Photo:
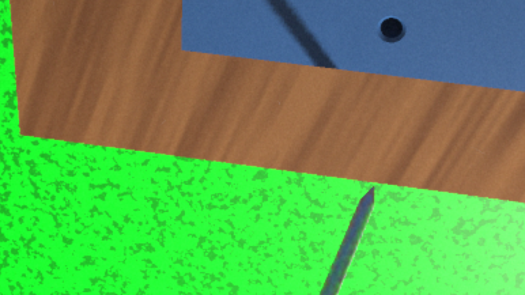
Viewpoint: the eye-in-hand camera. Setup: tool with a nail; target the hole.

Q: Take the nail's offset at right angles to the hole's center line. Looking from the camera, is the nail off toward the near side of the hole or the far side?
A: Far side

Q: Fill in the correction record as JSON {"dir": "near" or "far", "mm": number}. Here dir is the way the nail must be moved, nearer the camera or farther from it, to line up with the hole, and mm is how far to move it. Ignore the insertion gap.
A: {"dir": "near", "mm": 27.6}
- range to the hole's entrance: 19.6 cm
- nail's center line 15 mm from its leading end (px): (350, 242)
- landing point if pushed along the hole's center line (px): (377, 157)
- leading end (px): (373, 187)

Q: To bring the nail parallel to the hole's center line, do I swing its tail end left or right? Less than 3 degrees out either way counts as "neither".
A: right
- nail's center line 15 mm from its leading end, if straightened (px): (367, 233)
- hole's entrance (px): (391, 29)
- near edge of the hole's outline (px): (392, 19)

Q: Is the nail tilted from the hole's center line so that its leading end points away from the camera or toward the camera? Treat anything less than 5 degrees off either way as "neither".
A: toward
